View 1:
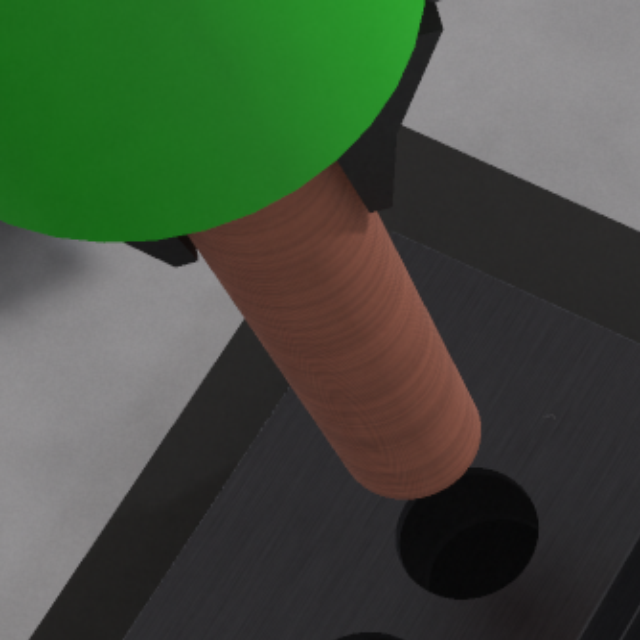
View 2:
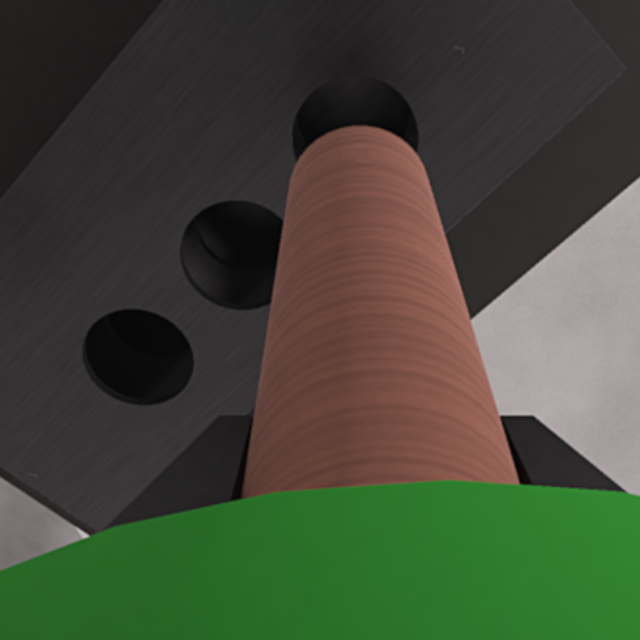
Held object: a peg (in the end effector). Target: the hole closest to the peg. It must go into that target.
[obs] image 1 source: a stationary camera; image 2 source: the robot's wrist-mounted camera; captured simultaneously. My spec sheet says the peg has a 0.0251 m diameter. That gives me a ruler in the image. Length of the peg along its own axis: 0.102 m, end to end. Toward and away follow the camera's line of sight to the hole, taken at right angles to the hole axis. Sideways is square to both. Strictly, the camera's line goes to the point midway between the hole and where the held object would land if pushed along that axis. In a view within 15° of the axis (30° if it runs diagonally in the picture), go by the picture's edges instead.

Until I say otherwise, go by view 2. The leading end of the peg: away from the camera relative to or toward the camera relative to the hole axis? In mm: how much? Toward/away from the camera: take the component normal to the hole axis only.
Toward, 1 mm
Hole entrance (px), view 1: [467, 532]
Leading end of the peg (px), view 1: [410, 434]
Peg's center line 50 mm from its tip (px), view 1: [327, 293]
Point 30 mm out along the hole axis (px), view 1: [428, 468]
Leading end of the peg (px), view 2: [358, 196]
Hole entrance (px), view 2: [355, 140]
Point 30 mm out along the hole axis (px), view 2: [357, 183]
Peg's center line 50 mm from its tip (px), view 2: [367, 325]
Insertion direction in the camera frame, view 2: [0.00, -0.49, 0.87]
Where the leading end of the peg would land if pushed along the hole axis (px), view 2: [355, 134]
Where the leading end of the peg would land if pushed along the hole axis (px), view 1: [465, 526]
